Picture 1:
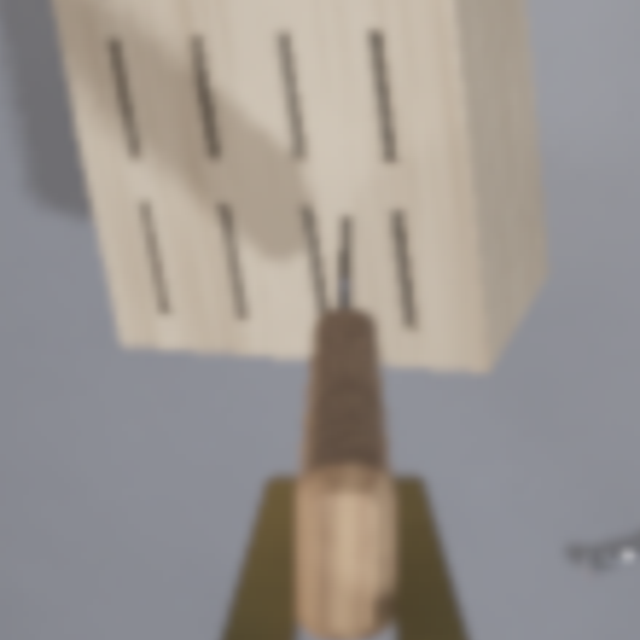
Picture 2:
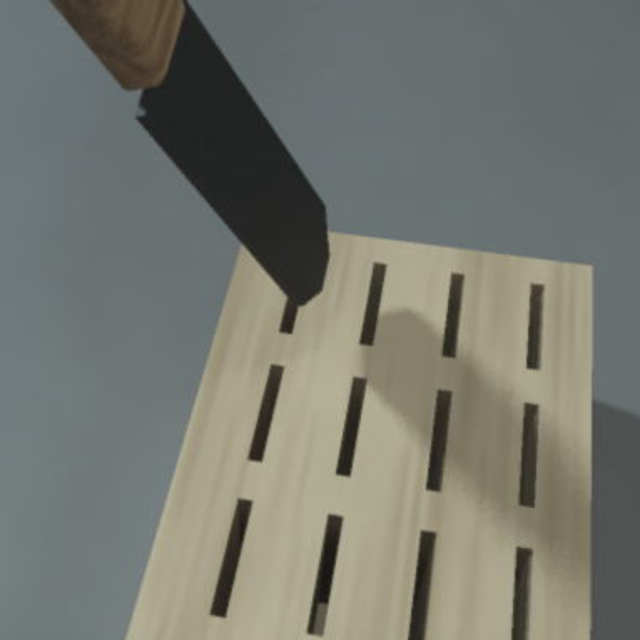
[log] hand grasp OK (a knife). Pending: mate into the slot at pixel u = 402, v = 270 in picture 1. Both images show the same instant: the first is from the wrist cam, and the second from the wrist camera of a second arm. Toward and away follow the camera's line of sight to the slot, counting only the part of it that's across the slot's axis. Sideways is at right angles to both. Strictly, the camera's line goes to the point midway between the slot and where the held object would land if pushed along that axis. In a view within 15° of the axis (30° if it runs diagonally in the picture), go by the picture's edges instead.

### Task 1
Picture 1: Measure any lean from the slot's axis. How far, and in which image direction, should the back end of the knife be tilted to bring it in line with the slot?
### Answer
7° to the left

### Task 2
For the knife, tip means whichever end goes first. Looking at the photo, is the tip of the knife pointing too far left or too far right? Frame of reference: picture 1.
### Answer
It's pointing too far left.

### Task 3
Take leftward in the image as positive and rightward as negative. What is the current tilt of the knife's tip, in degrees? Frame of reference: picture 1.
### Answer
7°

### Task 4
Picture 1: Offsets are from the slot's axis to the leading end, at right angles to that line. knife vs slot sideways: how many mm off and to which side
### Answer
8 mm, left

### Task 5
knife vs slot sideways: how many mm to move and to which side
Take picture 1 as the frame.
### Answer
8 mm, right

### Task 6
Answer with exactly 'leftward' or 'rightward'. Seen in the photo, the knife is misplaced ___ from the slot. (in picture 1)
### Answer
leftward

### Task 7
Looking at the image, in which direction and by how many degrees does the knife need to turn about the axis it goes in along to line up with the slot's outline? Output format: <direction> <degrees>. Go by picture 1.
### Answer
counterclockwise 4

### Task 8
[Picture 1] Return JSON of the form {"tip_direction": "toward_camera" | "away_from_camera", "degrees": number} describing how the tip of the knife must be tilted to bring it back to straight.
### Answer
{"tip_direction": "toward_camera", "degrees": 26}

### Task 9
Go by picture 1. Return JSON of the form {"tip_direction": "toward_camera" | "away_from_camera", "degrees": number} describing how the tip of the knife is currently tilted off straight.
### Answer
{"tip_direction": "away_from_camera", "degrees": 26}

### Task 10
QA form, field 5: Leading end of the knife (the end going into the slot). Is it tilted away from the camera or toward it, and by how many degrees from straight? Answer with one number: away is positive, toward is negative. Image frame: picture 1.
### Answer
26°
